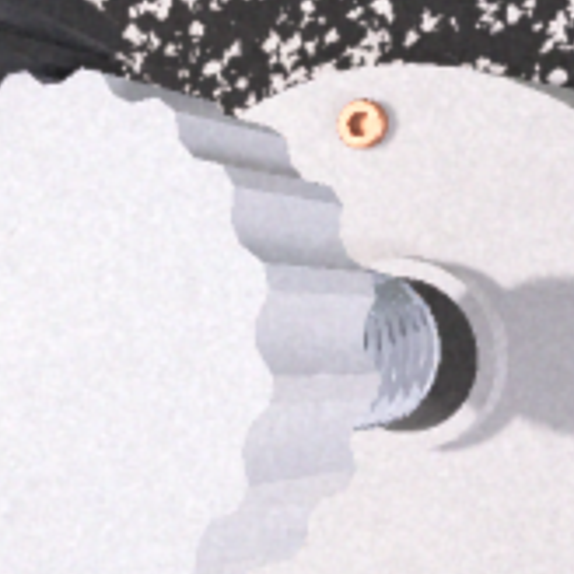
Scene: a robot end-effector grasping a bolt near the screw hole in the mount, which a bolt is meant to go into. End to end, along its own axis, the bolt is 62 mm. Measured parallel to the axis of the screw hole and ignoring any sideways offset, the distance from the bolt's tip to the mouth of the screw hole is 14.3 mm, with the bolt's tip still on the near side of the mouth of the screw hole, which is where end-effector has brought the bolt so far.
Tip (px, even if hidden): [365, 349]
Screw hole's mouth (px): [400, 355]
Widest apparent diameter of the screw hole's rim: 157 px
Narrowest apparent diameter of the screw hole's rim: 146 px
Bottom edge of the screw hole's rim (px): [417, 432]
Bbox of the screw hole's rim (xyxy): [328, 276, 477, 432]
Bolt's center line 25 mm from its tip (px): [255, 349]
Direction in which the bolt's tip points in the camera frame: [0.68, 0.00, 0.73]
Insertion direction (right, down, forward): [0.68, -0.09, 0.73]
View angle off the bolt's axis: 27 degrees
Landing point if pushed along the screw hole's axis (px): [415, 339]

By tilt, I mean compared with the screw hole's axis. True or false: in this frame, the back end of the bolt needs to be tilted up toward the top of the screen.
False

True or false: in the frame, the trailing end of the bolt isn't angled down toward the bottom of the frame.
True

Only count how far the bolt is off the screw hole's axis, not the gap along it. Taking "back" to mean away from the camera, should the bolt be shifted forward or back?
back

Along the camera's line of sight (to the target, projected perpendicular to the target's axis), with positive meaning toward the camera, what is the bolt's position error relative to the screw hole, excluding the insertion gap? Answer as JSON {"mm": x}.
{"mm": 2.6}
